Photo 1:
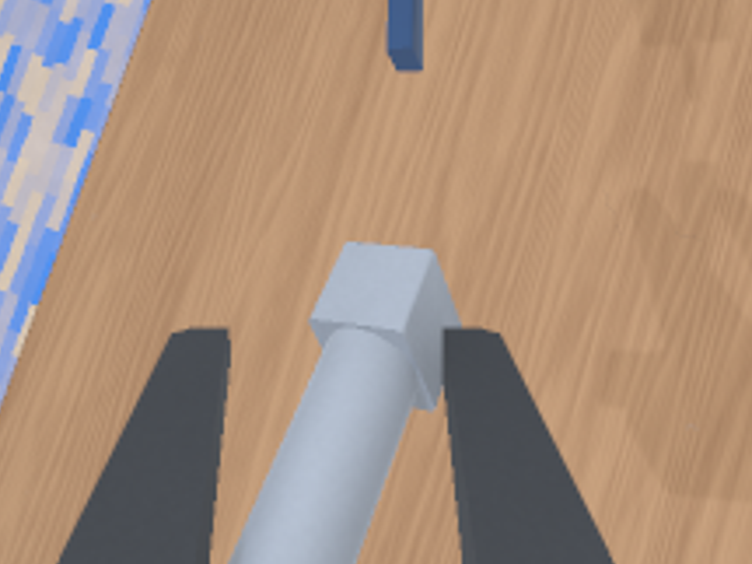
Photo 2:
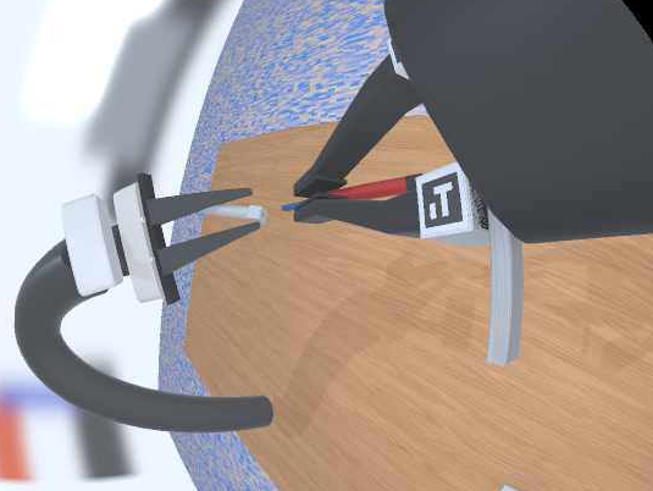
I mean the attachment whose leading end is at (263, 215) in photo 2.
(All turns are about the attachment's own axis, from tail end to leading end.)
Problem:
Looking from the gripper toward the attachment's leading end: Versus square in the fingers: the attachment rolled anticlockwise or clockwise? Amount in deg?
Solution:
Anticlockwise, 19°
